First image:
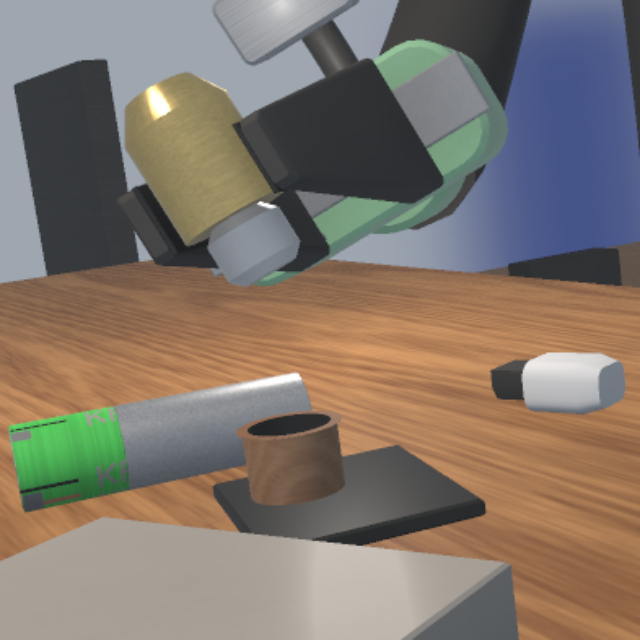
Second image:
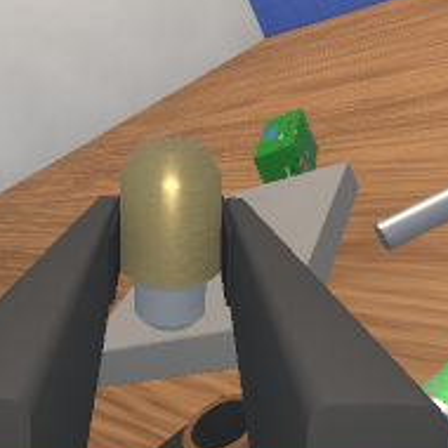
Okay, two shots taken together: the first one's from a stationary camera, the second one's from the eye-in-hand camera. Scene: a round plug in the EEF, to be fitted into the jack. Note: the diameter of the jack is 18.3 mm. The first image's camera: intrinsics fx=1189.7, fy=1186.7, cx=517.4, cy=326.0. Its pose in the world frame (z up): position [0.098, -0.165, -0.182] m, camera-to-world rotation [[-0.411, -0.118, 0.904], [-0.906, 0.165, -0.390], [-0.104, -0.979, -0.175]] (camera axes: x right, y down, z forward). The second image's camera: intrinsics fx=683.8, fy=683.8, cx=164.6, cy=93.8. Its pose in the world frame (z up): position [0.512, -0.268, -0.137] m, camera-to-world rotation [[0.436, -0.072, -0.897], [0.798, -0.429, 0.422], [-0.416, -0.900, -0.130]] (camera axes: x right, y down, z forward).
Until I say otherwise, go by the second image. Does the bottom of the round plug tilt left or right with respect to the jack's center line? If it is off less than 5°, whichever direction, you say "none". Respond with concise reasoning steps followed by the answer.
Bottom at (169, 318)
30 mm back along its center line: (171, 204)
If it were straight, that would be at (119, 214)
The difference has a component of 50.8 px right
At about 4.1 px/mm, that's 50.8 / 4.1 = 12.4 mm
Its top leans asin(12.4 / 30) = 24° that way, so its bottom points left
=> Left
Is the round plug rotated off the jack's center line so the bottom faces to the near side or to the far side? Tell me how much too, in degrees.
6° to the far side
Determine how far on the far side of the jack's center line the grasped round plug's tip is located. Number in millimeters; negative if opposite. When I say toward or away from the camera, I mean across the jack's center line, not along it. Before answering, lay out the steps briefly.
The second image: bottom at (169, 318), jack at (222, 424)
The first image: bottom at (271, 272), jack at (289, 424)
Let g be the gap along the axis, d the offset away from the second image's camera, and s the offset to the right in the second image
s ≈ -0.5 mm
In the second image it looks 26.8 mm out along the axis: 0.84 g + 0.54 d = 26.8
In the first image it looks 33.4 mm out along the axis: 0.97 g - 0.23 d + 0.02 s = 33.4
Solving: g = 33.8 mm, d = -2.9 mm
=> -2.9
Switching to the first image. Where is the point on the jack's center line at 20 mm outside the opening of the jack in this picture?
(276, 335)
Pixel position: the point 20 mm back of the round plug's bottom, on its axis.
(221, 193)
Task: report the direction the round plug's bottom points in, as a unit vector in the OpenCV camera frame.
[0.51, 0.85, 0.10]
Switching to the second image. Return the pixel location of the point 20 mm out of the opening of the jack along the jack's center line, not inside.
(191, 359)
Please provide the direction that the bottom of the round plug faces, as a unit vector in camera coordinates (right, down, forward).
[-0.01, 0.99, 0.16]
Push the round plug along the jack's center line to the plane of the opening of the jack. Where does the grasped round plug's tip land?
(223, 431)
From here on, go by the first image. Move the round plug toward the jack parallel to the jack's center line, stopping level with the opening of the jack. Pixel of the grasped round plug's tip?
(292, 421)
